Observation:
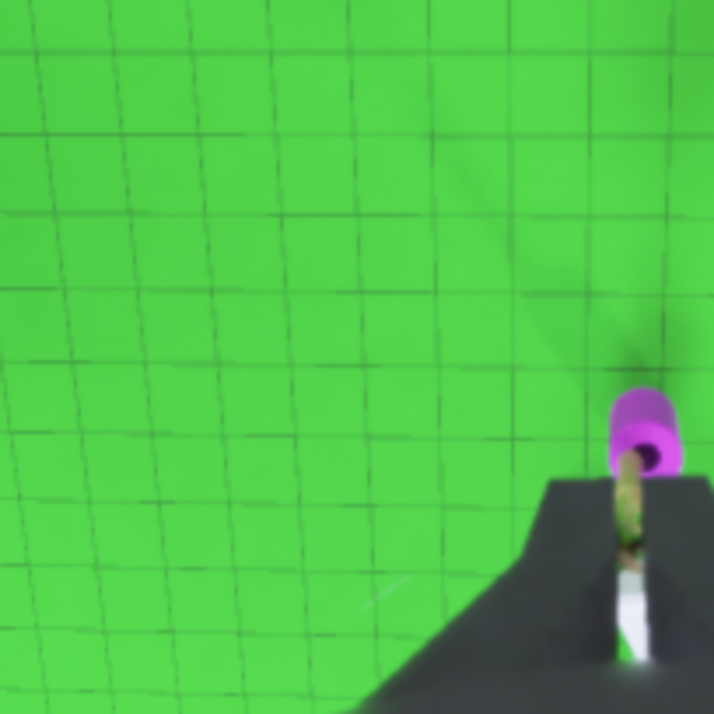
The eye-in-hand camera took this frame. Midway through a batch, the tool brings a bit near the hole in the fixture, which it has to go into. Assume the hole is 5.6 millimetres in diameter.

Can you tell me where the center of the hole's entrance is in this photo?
(645, 457)
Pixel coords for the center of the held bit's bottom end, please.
(629, 461)
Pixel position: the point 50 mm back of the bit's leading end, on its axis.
(629, 537)
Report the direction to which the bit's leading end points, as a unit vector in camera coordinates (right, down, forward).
[0.06, -0.23, 0.97]
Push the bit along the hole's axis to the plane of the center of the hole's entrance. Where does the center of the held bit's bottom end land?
(629, 458)
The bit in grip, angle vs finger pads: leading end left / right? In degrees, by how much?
Right, 1°
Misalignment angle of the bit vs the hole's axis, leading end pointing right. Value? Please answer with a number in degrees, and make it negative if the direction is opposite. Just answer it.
0
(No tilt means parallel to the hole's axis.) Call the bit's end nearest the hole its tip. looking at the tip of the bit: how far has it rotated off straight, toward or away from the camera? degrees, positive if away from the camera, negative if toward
+6°
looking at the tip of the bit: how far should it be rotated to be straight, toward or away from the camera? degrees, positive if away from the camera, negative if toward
-6°
